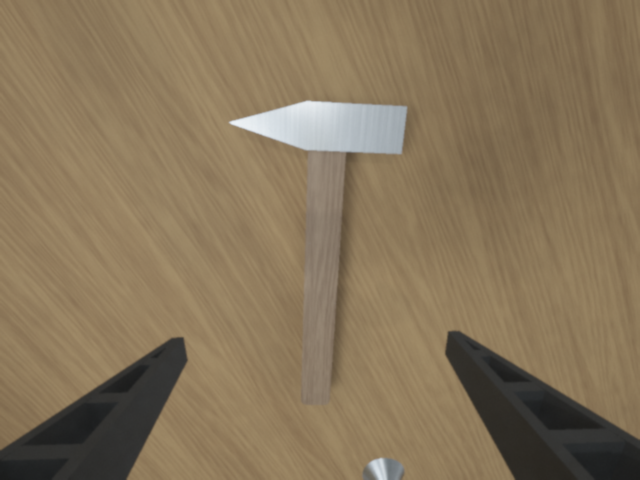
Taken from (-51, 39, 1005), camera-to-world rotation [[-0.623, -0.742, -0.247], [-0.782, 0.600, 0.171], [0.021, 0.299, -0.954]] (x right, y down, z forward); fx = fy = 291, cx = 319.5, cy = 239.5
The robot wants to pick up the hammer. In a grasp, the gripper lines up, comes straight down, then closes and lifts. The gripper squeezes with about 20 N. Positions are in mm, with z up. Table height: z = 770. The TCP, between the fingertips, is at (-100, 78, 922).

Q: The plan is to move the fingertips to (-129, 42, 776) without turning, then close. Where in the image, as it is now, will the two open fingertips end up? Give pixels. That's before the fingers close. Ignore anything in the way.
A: (318, 231) and (424, 229)

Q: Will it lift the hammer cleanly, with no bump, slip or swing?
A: No

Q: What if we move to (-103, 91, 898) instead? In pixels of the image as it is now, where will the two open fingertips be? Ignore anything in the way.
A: (193, 332) and (399, 327)

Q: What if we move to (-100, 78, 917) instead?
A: (192, 338) and (439, 333)

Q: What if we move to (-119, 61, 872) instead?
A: (280, 289) and (451, 285)

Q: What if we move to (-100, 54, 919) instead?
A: (241, 303) and (503, 297)

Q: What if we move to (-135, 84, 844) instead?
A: (272, 308) and (411, 305)

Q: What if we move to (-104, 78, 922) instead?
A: (195, 357) and (452, 350)

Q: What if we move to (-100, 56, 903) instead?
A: (247, 284) and (473, 280)

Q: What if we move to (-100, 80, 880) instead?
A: (220, 292) and (403, 288)
